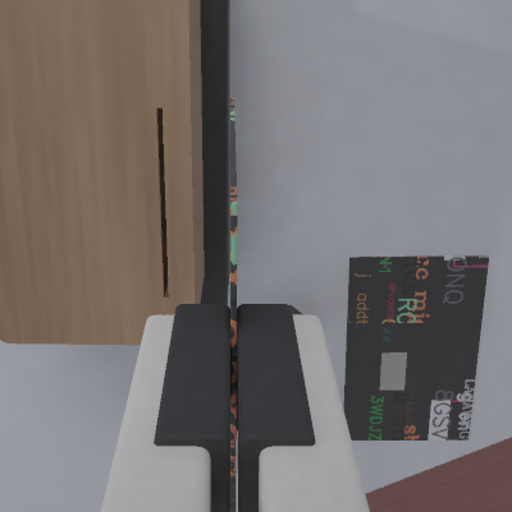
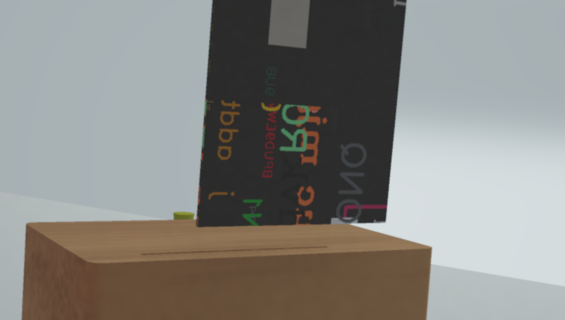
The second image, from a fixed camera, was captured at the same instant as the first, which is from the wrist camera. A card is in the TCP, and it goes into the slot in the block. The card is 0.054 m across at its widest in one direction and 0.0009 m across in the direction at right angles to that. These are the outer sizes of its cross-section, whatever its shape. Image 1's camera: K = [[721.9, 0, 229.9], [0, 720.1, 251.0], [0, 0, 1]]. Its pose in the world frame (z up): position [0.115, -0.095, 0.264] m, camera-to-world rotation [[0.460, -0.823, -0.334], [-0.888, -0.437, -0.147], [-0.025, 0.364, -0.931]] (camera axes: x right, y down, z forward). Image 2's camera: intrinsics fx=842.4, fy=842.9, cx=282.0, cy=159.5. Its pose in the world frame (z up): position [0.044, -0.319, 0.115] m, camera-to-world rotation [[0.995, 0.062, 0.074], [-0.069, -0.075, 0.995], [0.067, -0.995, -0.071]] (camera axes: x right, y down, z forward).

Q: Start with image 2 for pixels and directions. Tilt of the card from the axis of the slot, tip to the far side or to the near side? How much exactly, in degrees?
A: Far side, 1.2°
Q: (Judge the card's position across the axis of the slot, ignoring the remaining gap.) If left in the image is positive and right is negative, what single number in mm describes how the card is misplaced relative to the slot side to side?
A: -14 mm
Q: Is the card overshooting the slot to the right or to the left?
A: right
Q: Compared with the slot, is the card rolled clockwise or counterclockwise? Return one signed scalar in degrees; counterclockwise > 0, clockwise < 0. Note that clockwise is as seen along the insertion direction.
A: 0.0
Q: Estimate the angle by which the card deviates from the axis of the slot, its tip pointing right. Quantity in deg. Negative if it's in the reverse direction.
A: -0.8
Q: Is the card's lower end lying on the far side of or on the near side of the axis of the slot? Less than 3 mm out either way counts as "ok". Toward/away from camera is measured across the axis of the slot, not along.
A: Near side
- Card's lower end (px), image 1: [232, 202]
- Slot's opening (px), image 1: [163, 207]
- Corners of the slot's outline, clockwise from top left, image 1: [157, 112], [162, 112], [168, 294], [163, 294]
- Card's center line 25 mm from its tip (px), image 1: [232, 235]
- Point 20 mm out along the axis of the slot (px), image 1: [154, 232]
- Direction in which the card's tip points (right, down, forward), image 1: [0.00, -0.36, 0.93]
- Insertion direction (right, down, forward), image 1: [0.02, -0.36, 0.93]
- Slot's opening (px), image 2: [240, 250]
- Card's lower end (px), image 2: [297, 224]
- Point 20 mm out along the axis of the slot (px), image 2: [245, 173]
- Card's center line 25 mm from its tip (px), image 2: [305, 122]
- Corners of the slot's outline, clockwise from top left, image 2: [144, 253], [322, 246], [324, 247], [146, 254]
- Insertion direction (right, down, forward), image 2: [-0.07, 1.00, 0.07]
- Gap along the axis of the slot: 0.010 m
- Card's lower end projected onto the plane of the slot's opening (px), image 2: [294, 264]
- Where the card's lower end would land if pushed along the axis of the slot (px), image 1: [233, 192]
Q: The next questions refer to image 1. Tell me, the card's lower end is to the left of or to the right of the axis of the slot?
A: Right
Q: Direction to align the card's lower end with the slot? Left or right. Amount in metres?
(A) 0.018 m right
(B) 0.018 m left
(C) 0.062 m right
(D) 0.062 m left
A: B
